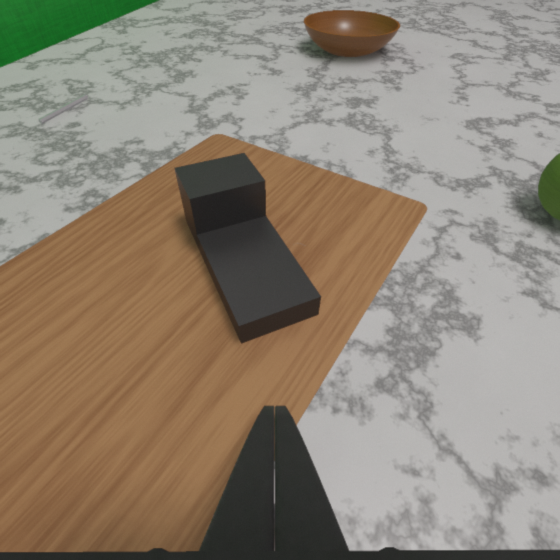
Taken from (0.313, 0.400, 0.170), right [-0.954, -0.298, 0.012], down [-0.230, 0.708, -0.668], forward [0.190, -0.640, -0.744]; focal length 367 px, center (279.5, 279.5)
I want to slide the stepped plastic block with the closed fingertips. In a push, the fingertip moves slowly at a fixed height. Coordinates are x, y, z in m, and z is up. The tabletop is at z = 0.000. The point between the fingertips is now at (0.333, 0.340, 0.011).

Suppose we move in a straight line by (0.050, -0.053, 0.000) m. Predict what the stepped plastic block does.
It slides, and turns clockwise by about 10° (seen from above).

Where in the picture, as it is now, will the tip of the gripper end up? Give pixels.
(218, 297)

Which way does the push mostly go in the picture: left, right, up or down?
up

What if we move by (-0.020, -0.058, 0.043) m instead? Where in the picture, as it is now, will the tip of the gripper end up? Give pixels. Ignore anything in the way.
(359, 265)
